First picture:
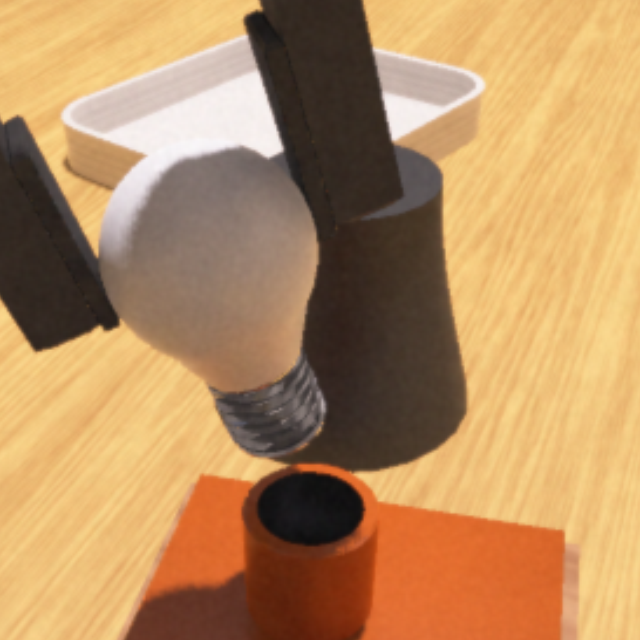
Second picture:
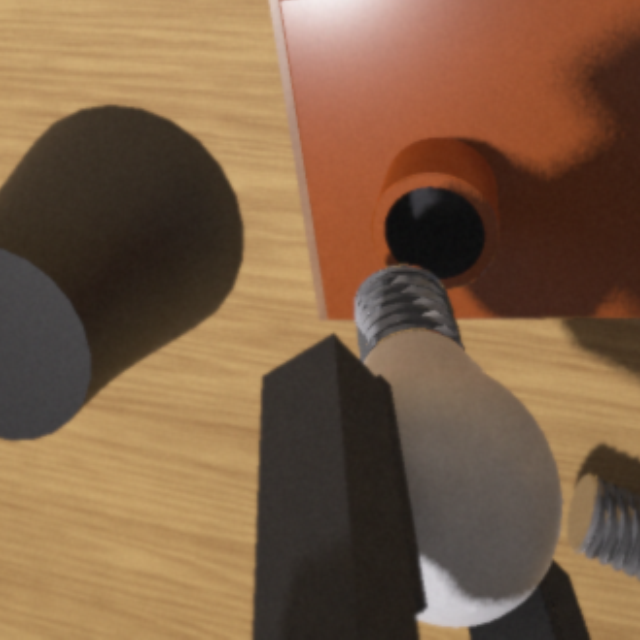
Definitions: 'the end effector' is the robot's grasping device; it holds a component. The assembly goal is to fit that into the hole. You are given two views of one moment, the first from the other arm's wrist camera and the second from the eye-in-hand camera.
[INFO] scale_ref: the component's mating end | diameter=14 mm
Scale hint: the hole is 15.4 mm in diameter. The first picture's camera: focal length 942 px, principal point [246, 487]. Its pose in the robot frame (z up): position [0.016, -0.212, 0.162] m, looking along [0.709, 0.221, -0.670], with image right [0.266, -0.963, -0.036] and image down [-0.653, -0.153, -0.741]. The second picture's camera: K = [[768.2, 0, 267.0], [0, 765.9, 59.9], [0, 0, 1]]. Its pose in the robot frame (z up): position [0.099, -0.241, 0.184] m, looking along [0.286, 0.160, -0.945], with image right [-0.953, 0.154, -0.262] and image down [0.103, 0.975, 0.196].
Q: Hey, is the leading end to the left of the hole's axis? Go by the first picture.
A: yes
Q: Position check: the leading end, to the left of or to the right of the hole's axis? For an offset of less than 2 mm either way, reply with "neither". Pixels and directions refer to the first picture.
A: left
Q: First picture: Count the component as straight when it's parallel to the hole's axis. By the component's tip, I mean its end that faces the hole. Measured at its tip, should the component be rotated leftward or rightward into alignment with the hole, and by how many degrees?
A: Leftward, 15°
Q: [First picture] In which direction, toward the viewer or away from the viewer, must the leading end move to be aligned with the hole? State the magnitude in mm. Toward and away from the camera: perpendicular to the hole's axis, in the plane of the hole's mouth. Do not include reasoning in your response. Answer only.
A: 6.0 mm toward
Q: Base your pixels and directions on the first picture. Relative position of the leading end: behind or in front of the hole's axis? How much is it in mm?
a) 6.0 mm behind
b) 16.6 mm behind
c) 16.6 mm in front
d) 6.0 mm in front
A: a
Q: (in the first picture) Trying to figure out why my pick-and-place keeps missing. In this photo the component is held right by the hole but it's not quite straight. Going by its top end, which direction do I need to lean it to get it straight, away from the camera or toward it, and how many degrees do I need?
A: Away from the camera, 9°
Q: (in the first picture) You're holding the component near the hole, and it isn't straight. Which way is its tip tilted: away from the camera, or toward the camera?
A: away
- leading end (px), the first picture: [278, 423]
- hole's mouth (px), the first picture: [310, 507]
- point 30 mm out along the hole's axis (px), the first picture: [313, 326]
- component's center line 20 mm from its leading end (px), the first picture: [234, 317]
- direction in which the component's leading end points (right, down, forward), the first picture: [0.30, 0.61, 0.74]
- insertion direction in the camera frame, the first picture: [0.04, 0.74, 0.67]
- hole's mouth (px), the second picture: [433, 233]
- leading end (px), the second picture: [400, 301]
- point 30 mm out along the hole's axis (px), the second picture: [419, 337]
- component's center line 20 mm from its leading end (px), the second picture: [423, 411]
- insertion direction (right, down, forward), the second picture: [0.26, -0.20, 0.94]
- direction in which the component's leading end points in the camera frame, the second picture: [0.02, -0.38, 0.92]
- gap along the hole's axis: 10.5 mm
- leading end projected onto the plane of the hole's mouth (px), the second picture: [407, 268]
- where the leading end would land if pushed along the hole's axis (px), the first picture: [279, 479]
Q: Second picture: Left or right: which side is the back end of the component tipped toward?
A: Right
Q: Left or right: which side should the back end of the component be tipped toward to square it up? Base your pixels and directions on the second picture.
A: Left
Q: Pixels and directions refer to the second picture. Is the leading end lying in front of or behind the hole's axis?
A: behind
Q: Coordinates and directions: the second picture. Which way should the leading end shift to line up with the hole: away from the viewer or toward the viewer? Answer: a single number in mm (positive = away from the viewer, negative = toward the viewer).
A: -6.8
